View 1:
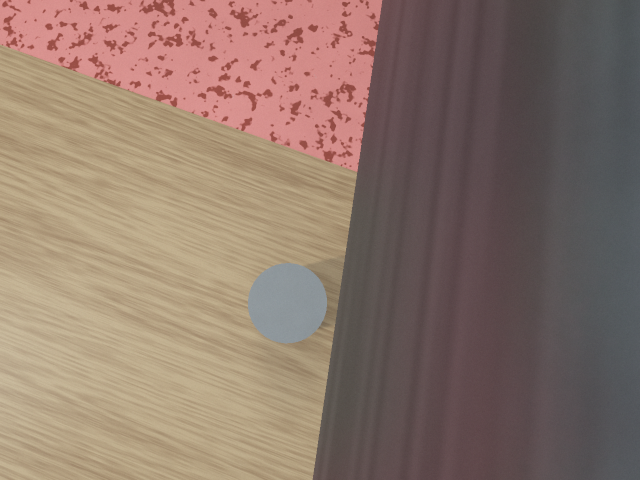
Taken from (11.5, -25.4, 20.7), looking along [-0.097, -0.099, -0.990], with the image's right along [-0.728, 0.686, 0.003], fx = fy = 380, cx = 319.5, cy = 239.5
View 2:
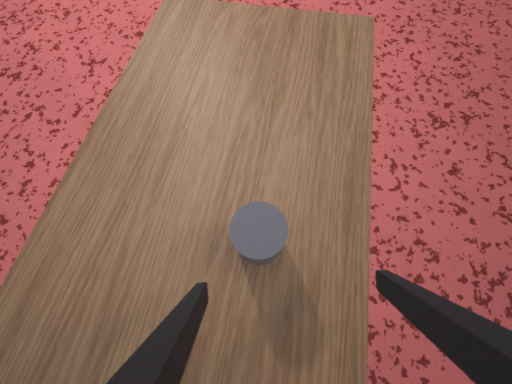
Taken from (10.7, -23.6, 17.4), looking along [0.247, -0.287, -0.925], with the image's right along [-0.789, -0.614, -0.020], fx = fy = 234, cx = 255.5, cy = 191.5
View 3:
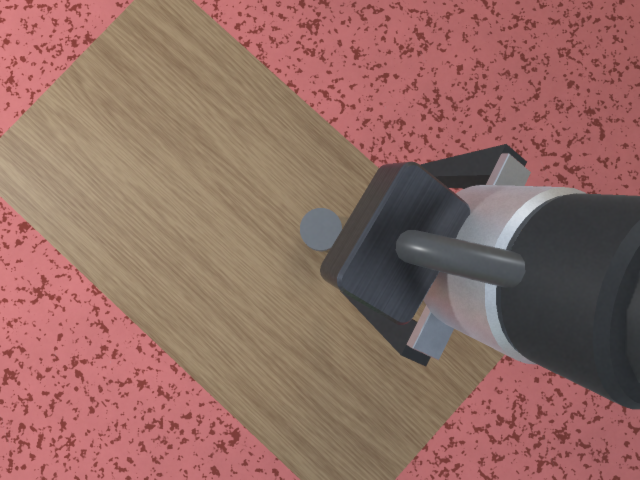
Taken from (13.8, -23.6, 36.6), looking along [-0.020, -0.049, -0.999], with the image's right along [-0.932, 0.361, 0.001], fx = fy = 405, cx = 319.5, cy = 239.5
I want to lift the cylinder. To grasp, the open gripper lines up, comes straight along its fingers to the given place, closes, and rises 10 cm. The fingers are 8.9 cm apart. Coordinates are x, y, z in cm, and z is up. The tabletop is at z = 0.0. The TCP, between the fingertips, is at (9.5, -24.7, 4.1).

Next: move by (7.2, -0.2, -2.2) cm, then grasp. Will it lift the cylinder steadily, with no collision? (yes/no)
no

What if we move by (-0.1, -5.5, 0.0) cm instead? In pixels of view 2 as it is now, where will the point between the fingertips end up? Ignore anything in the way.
(346, 207)

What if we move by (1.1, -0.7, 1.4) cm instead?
(285, 257)
